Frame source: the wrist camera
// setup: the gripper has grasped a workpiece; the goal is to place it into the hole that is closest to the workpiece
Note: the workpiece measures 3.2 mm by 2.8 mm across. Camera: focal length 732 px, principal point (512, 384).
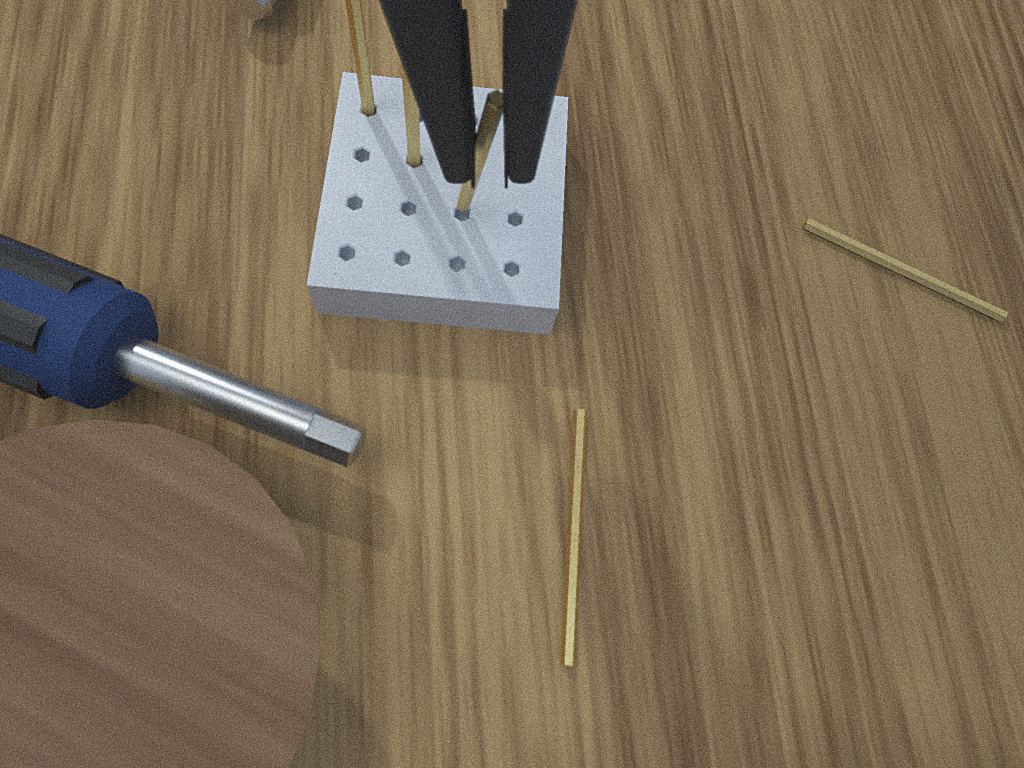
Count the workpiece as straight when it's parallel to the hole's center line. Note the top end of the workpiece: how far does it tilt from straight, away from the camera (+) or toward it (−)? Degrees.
-16°
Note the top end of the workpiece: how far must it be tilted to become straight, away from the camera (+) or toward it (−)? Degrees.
16°
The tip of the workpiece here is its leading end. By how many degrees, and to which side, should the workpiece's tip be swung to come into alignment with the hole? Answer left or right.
5 degrees, right
